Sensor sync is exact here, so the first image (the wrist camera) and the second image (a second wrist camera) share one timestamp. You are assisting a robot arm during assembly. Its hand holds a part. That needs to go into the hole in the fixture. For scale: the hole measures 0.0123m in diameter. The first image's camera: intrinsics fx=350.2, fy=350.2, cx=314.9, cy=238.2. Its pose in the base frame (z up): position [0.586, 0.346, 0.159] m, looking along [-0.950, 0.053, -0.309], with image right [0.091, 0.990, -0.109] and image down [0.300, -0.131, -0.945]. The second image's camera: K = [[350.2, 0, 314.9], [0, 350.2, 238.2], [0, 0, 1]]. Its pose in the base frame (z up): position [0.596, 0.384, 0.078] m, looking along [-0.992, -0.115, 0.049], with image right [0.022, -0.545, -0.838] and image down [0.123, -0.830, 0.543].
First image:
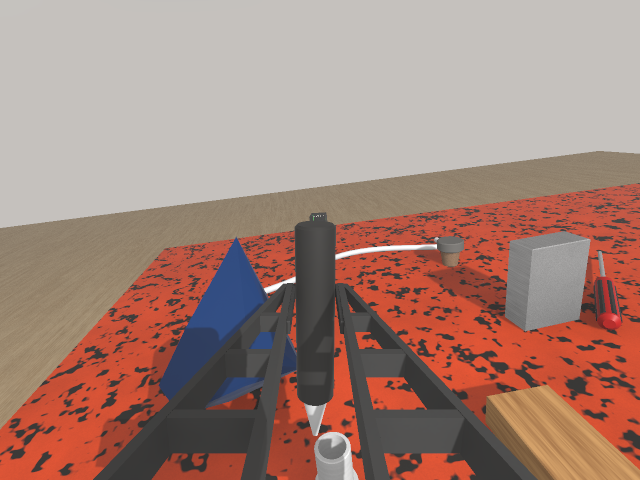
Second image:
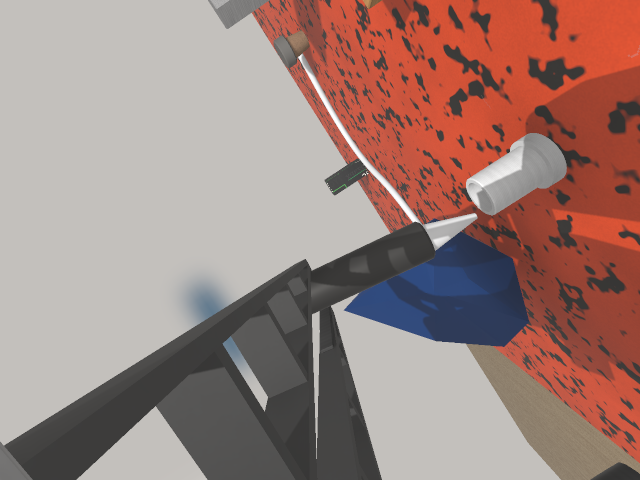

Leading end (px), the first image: [315, 434]
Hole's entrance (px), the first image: [332, 446]
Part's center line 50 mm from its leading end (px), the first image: [315, 331]
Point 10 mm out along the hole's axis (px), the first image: [330, 428]
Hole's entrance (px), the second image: [479, 197]
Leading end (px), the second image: [475, 215]
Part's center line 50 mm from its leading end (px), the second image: [356, 271]
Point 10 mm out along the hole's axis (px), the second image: [456, 212]
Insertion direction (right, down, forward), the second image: [0.84, -0.54, -0.05]
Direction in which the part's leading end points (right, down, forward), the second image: [0.89, -0.43, -0.10]
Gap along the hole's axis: 2.5 mm
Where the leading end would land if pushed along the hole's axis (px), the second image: [481, 212]
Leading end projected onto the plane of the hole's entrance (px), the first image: [315, 438]
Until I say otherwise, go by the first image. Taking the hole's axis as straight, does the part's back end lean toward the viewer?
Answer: No
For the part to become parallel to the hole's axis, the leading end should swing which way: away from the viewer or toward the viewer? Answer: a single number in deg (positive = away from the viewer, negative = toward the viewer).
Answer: 4
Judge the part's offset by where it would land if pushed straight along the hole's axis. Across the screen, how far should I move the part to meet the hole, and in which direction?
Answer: 6.6 mm to the right
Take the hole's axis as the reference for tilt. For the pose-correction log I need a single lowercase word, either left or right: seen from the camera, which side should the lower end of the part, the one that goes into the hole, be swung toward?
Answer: right
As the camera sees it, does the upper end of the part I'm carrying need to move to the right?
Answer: No
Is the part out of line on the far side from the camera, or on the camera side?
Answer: On the far side from the camera, 5.4 mm.
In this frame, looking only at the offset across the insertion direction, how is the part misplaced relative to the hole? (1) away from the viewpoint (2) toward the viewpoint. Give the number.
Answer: 1
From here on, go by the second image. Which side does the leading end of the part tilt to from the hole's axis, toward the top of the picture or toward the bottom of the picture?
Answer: Down
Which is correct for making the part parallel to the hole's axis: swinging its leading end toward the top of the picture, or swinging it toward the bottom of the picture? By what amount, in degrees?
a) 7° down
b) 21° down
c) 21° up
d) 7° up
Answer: d
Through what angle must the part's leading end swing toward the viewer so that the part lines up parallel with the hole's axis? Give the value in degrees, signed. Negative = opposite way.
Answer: -2
